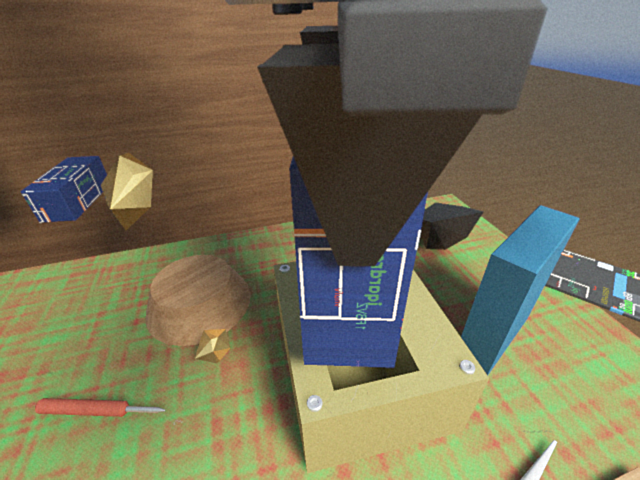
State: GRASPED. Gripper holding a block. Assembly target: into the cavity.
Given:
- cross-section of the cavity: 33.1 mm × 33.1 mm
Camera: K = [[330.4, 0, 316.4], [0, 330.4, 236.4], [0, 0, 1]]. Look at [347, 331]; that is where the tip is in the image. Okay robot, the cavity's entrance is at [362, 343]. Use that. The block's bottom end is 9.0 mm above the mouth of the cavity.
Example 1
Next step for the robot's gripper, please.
Turn the block 15 degrees anticlockwise, as seen from its top. Shift the block 6.3 mm to the right and 2.1 mm further from the camera. Then guide it straight in.

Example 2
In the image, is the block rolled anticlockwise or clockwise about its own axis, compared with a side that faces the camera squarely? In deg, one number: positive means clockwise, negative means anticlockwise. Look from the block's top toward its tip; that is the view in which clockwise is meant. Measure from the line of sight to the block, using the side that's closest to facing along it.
-4

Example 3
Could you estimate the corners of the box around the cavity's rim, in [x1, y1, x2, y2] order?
[314, 305, 419, 390]

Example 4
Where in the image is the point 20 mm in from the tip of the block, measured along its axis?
[349, 294]

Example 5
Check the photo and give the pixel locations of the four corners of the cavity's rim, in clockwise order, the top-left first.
[314, 319], [385, 305], [419, 370], [333, 390]

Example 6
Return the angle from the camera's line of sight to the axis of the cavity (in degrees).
37

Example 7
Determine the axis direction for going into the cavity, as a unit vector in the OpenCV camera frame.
[0.03, 0.81, 0.59]

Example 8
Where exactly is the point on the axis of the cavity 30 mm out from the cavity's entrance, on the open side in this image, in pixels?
[367, 289]

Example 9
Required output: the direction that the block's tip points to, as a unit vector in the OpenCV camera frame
[0.02, 0.82, 0.58]

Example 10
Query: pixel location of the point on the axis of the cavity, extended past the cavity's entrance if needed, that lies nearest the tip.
[364, 328]

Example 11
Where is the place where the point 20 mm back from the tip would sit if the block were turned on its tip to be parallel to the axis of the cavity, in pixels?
[349, 294]

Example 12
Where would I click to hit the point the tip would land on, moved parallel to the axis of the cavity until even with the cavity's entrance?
[346, 345]
